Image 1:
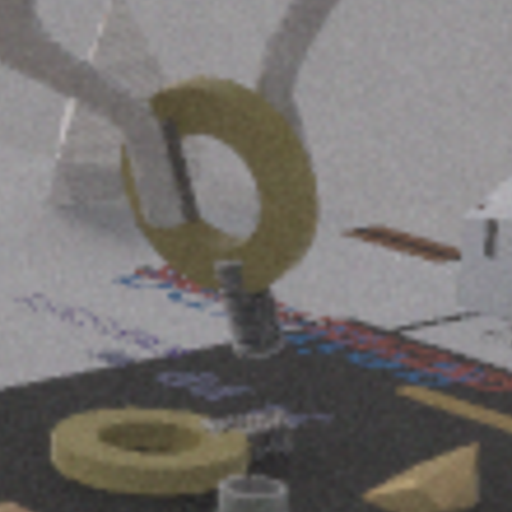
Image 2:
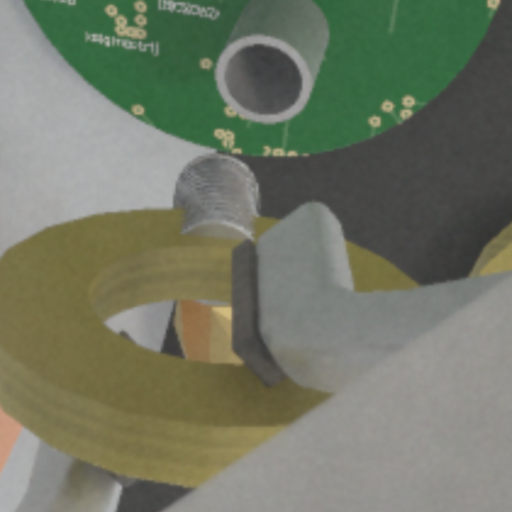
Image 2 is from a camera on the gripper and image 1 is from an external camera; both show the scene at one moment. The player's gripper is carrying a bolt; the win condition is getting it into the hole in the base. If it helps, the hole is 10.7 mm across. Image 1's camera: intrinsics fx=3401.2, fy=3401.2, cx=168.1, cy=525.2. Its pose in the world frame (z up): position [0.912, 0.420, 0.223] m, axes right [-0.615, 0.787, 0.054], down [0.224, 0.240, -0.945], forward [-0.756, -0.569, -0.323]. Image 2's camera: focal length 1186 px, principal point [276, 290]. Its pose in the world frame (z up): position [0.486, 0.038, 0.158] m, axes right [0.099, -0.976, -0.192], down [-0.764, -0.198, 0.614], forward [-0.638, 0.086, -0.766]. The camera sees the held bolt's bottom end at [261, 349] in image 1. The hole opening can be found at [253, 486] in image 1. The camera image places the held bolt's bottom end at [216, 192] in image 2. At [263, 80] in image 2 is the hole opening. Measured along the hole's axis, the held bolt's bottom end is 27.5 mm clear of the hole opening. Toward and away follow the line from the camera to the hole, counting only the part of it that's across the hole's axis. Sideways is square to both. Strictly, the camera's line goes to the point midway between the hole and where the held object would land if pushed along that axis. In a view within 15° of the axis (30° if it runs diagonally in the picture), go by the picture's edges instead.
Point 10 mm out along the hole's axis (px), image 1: [256, 437]
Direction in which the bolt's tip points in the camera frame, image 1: [0.25, 0.90, 0.37]
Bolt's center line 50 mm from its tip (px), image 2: [210, 431]
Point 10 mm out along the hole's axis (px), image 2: [247, 117]
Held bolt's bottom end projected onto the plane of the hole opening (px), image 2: [264, 79]
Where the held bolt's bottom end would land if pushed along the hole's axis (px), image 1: [252, 487]
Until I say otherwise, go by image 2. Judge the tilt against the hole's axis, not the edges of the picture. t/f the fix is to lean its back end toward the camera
false
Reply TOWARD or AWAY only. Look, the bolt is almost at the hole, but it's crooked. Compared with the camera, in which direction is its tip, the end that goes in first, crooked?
AWAY
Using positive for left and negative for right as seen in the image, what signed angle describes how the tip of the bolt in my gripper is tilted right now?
8°
